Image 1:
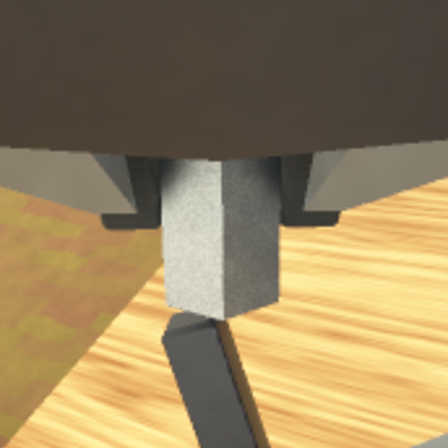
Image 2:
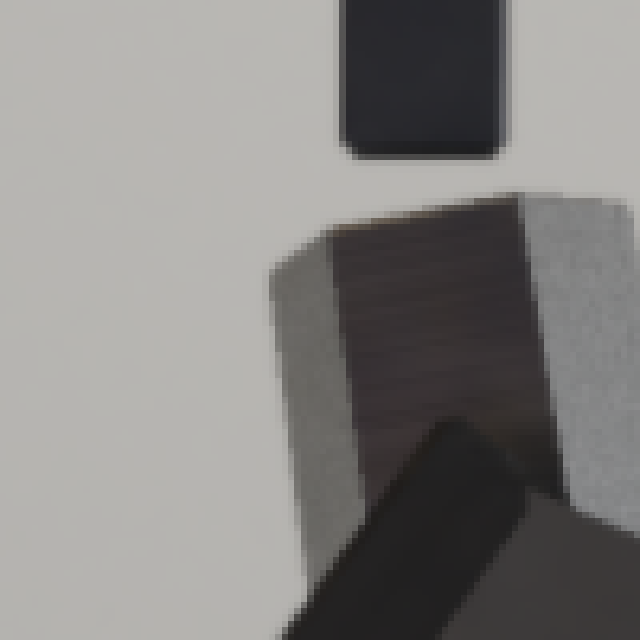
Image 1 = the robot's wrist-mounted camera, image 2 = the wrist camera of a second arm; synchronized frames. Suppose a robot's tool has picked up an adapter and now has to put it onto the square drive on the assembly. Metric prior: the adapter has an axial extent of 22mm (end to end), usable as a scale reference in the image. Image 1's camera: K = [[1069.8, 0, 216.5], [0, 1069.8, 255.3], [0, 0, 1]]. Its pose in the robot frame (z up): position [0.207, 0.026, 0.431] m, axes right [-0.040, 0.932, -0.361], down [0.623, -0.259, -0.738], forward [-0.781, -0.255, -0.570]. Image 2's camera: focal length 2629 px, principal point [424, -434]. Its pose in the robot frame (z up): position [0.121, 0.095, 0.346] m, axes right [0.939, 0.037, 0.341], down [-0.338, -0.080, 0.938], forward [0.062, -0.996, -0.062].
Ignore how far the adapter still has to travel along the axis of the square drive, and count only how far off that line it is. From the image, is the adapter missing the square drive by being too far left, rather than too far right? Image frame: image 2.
No
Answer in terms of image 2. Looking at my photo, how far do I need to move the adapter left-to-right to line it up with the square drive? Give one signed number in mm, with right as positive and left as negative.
-0.8 mm
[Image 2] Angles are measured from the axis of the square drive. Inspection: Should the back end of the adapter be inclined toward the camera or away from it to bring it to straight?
The back end should be inclined 18° away from the camera.
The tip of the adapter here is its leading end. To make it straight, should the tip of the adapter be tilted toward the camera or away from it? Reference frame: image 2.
The tip should be tilted 18° toward the camera.
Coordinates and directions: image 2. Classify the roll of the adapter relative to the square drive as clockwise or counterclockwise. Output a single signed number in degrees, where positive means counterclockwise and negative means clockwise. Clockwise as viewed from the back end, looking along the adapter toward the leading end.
+8
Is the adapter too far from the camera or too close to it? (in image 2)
Too close to the camera, by 4.5 mm.
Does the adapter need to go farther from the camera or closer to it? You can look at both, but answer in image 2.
Farther from the camera, by 4.5 mm.
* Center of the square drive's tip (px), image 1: [190, 316]
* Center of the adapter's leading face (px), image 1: [221, 289]
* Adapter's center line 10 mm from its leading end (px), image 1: [220, 204]
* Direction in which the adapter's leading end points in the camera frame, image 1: [0.01, 0.88, 0.47]
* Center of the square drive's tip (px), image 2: [424, 152]
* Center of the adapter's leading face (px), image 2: [446, 233]
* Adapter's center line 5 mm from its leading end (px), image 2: [468, 372]
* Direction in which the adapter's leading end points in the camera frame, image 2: [-0.15, -0.90, 0.40]
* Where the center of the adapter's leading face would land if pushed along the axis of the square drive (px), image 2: [446, 167]
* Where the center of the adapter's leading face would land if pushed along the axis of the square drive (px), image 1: [228, 309]
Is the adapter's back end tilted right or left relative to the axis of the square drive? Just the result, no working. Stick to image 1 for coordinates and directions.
Right
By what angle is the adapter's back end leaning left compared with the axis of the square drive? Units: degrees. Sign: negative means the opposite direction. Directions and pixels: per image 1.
-15
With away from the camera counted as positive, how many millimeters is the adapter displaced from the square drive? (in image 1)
-1.9 mm
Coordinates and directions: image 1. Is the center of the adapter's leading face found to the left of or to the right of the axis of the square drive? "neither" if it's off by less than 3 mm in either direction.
Right
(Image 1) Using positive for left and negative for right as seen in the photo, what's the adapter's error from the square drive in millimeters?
-4.1 mm
